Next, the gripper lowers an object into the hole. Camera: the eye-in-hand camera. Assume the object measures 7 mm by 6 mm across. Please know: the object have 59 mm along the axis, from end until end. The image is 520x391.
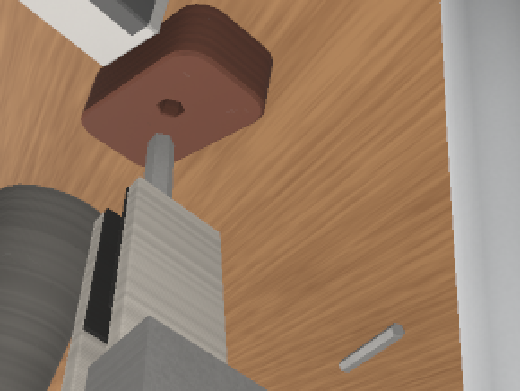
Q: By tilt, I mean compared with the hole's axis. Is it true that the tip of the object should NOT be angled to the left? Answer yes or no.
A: yes
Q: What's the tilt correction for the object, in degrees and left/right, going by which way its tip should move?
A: 5° right
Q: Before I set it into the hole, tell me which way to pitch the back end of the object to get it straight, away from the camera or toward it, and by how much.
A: Away from the camera by 25°
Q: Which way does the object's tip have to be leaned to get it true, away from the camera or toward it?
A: Toward
